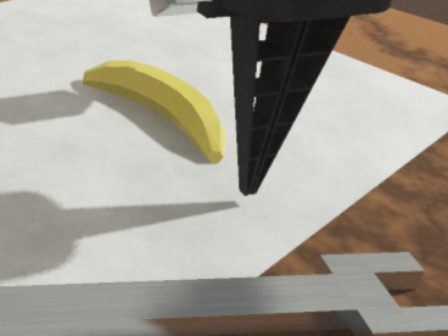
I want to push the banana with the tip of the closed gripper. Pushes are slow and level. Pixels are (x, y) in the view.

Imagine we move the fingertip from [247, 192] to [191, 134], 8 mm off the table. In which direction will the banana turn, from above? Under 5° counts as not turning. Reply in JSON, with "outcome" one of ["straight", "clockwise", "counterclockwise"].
{"outcome": "straight"}
